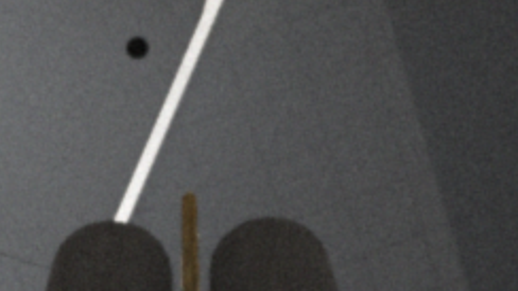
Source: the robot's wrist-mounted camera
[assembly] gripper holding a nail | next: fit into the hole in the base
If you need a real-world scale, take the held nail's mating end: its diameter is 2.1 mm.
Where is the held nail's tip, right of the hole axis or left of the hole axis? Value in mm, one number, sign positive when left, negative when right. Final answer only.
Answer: 0
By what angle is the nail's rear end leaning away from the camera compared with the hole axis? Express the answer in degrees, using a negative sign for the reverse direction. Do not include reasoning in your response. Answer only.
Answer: -3
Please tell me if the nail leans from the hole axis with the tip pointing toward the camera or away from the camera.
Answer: away
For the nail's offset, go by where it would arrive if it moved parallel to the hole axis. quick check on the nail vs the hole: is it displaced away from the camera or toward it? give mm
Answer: toward the camera, 1 mm
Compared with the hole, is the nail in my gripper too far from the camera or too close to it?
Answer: It's too close to the camera.
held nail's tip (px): (189, 191)
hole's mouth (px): (137, 48)
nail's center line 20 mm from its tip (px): (190, 250)
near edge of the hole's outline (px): (133, 37)
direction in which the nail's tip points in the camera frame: [-0.01, -0.26, 0.97]
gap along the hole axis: 85 mm
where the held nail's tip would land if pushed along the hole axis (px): (137, 44)
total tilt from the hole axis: 7°
